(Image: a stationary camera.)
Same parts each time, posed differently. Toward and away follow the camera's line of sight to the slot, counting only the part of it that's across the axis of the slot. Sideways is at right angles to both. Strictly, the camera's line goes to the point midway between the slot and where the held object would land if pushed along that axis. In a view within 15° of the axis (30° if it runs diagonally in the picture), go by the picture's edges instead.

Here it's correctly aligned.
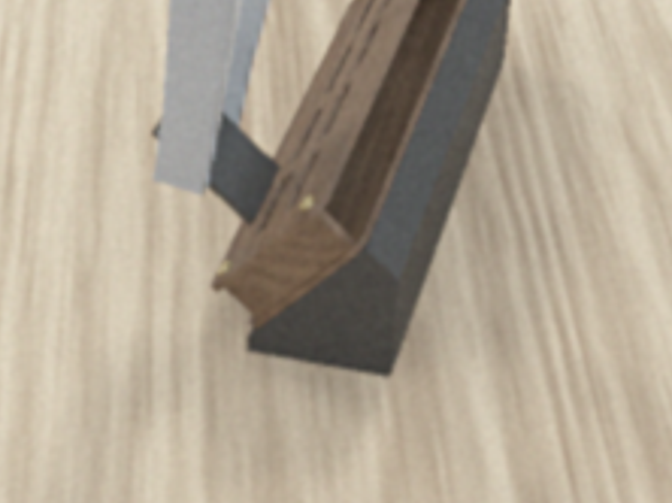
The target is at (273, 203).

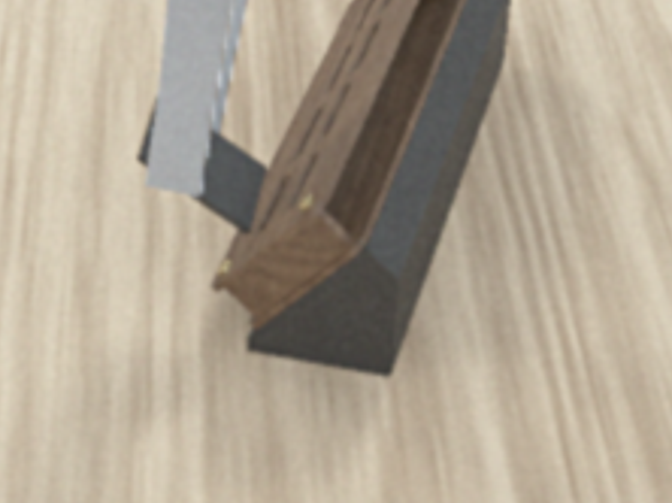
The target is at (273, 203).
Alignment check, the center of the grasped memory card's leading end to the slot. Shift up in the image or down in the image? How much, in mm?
2.1 mm up
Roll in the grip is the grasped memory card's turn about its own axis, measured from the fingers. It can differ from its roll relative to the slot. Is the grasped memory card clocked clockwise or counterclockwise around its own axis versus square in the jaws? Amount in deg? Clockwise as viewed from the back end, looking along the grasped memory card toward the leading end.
17.2° clockwise
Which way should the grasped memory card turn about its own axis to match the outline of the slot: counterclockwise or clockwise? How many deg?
0.0°
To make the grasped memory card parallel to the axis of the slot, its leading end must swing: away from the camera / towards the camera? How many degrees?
4.5° towards
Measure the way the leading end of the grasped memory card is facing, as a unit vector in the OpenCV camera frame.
[0.80, 0.50, 0.33]

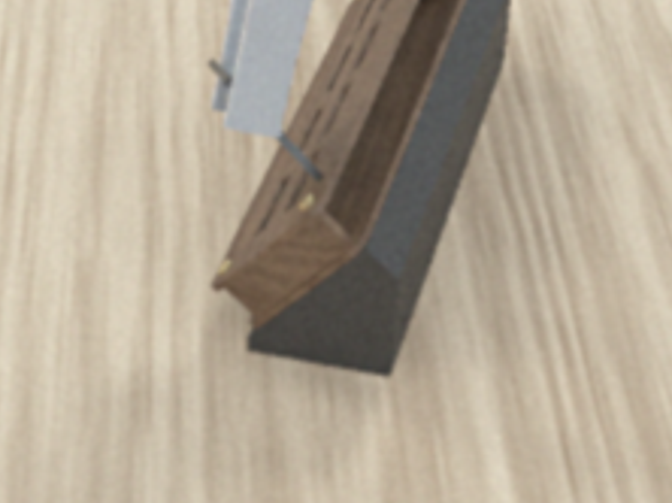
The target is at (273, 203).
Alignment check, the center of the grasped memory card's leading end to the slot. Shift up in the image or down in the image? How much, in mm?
12.2 mm down
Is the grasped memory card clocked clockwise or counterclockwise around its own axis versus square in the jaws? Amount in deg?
0.1° counterclockwise
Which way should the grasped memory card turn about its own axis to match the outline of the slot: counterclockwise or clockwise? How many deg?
32.0° clockwise
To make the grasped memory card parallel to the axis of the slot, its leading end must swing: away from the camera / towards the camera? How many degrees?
5.5° towards
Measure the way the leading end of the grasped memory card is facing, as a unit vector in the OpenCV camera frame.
[0.68, 0.63, 0.38]

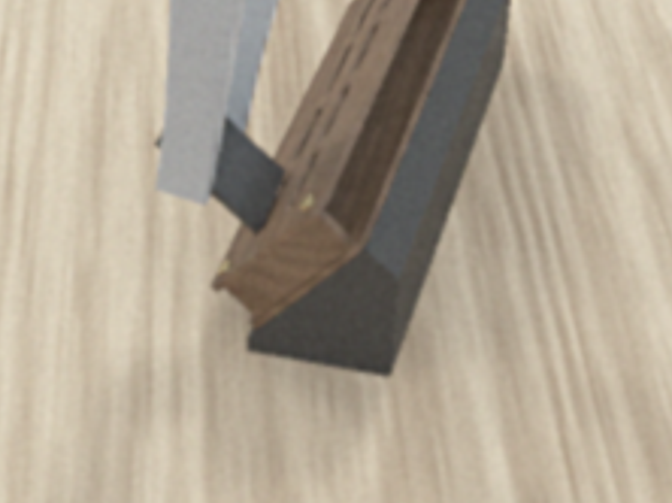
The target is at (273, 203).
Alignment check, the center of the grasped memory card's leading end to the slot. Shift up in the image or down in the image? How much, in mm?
0.2 mm up
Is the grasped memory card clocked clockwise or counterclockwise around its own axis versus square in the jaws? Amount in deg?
0.0°
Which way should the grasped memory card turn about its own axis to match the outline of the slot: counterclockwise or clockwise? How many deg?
2.1° counterclockwise
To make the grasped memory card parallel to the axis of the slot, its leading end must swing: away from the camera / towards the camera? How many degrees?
1.7° towards
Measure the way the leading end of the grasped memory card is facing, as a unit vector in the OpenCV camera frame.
[0.73, 0.61, 0.31]

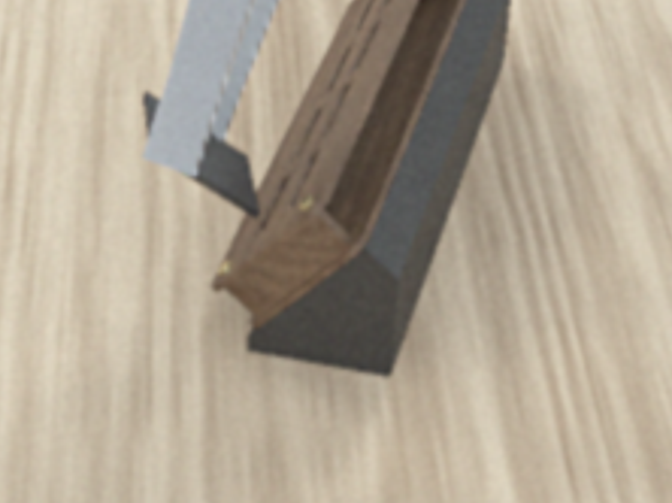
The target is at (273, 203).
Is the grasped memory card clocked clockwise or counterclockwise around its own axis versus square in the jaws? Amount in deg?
16.1° clockwise
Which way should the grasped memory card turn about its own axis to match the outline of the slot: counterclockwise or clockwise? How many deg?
13.7° clockwise
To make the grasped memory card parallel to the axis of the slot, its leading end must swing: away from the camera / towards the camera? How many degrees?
15.0° towards
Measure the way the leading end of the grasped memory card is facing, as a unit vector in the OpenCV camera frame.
[0.77, 0.41, 0.49]

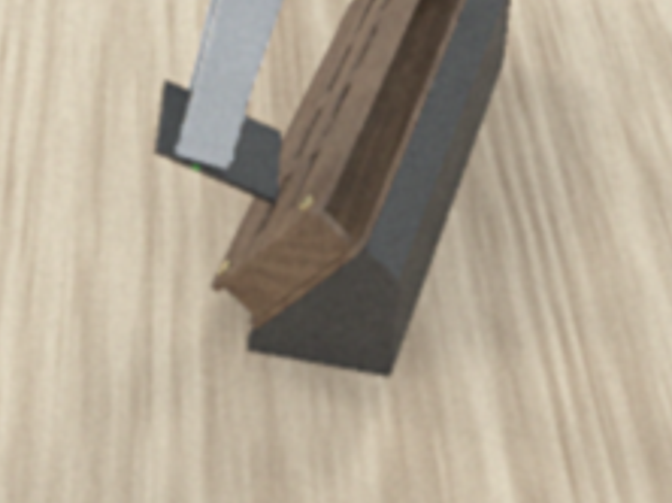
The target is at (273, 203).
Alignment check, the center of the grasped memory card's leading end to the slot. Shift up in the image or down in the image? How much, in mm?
6.9 mm down
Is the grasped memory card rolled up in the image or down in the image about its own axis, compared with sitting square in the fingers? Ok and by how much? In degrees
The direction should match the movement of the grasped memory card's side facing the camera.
32.2° down
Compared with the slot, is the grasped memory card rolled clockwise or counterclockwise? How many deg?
1.0° clockwise
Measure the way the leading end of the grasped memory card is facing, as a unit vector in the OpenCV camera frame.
[0.88, 0.33, 0.33]

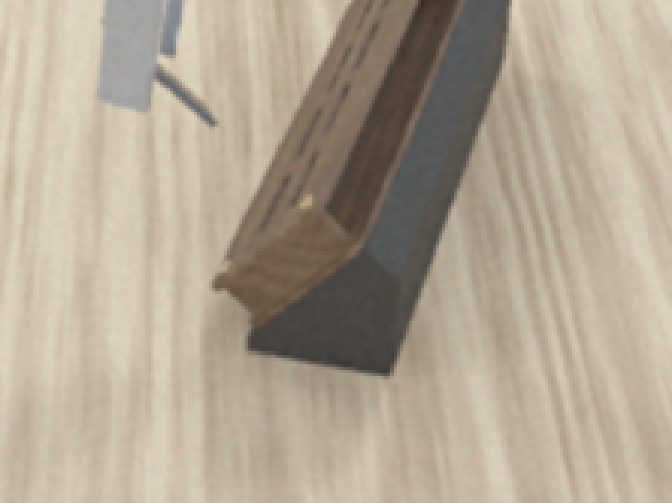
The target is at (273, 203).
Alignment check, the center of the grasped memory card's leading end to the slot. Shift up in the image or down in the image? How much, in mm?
4.4 mm down
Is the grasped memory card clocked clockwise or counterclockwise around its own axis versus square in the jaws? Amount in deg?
31.2° counterclockwise
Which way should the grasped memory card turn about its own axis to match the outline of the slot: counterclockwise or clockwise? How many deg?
31.2° clockwise
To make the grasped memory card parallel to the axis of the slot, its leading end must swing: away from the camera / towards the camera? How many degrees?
3.3° towards
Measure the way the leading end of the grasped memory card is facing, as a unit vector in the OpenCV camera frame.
[0.74, 0.59, 0.33]
